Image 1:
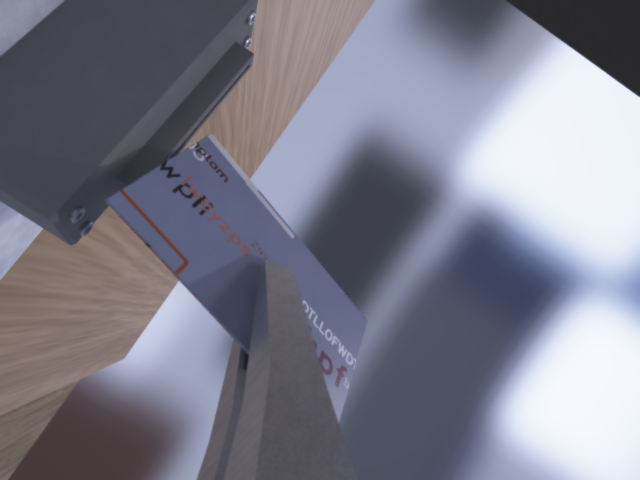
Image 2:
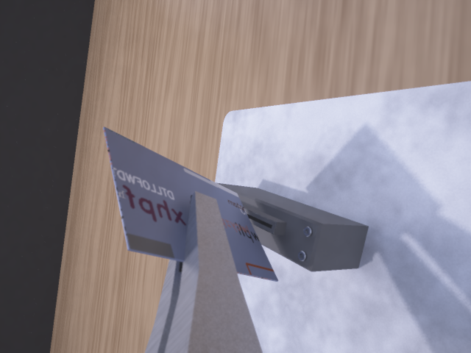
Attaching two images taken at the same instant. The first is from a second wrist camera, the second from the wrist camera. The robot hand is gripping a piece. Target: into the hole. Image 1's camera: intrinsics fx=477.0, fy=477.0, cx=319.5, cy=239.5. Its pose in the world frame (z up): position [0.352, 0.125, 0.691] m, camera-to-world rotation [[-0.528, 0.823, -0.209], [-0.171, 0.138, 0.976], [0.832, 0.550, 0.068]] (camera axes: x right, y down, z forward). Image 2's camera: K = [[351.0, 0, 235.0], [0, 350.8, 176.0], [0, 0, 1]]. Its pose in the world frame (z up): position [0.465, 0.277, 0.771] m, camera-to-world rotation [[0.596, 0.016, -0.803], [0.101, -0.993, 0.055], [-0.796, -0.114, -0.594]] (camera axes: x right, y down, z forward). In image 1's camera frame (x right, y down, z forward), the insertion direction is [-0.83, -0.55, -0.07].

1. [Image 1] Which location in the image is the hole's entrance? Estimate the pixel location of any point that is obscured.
(200, 123)
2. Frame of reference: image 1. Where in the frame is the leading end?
(167, 161)
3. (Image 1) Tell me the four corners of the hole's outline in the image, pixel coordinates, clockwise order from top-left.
(249, 64), (248, 67), (145, 190), (145, 188)
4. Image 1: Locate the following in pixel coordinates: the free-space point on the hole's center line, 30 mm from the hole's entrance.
(282, 178)
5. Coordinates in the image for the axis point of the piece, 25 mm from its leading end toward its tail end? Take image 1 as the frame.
(226, 229)
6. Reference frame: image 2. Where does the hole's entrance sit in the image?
(239, 212)
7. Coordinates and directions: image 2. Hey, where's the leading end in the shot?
(255, 233)
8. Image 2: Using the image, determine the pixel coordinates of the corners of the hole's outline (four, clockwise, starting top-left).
(214, 198), (271, 224), (270, 228), (213, 201)
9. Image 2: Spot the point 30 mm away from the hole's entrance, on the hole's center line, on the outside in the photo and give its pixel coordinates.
(192, 208)
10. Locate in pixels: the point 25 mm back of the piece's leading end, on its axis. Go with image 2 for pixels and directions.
(226, 222)
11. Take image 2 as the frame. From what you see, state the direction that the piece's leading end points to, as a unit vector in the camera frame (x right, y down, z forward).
[0.58, 0.33, 0.74]
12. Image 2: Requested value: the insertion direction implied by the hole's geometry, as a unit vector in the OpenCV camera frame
[0.80, 0.11, 0.59]
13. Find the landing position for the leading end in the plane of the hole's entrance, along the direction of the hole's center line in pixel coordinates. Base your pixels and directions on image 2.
(257, 233)
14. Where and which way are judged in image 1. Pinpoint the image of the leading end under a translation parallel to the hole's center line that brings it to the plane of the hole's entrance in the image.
(162, 158)
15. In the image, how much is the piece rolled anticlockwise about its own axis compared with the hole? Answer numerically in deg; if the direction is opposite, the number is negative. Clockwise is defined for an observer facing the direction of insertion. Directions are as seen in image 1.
-36
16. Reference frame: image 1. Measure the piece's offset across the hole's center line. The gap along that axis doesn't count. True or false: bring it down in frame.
False
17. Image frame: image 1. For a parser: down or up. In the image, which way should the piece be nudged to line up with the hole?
up
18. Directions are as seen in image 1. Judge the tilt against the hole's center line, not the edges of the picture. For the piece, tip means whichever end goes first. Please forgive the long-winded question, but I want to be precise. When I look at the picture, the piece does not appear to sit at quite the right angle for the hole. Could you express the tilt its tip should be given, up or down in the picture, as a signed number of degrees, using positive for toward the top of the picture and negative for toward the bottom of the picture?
-17°
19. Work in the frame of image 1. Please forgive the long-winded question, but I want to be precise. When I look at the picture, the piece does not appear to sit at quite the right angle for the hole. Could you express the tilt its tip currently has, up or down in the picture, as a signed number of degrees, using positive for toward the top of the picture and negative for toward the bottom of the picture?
+17°
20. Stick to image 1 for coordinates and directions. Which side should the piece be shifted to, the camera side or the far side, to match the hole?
The far side, 13 mm.
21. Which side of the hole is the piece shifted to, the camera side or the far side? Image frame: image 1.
The camera side, 13 mm.
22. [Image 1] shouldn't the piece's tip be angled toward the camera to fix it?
no
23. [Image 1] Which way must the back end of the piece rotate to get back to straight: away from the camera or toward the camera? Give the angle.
Toward the camera, 10°
